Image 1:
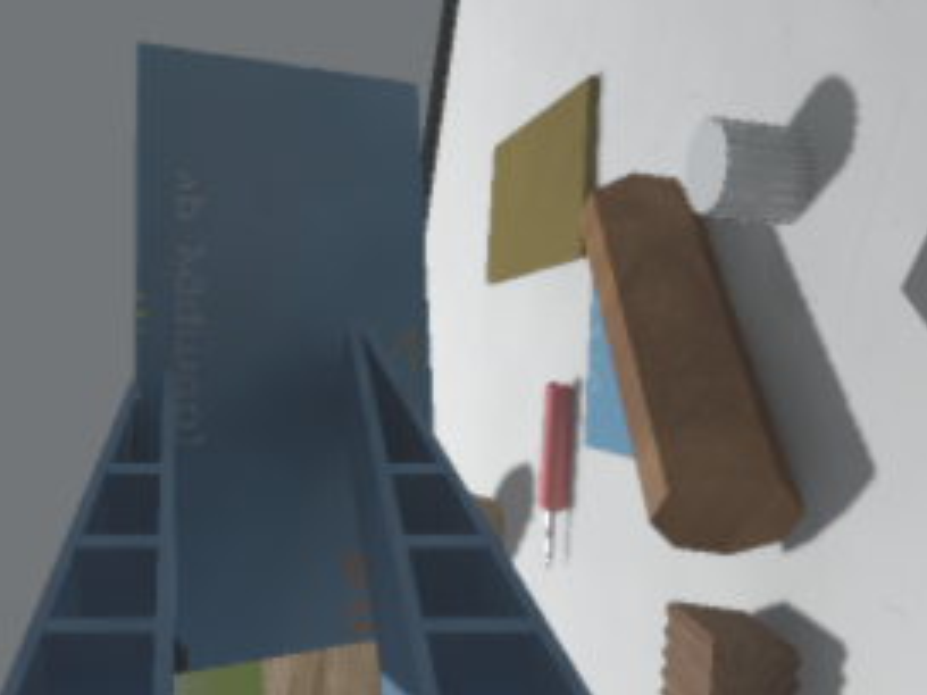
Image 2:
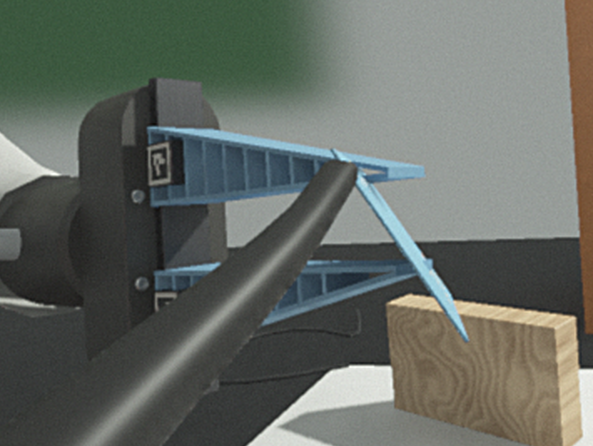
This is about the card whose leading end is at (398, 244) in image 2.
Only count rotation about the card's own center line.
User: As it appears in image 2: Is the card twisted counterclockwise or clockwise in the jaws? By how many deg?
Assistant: Counterclockwise, 31 deg

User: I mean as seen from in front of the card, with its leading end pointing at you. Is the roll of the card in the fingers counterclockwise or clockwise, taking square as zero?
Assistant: Counterclockwise

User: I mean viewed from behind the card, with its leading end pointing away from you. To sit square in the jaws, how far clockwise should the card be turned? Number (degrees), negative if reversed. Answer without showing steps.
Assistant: -31

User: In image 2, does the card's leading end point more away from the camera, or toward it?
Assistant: Toward
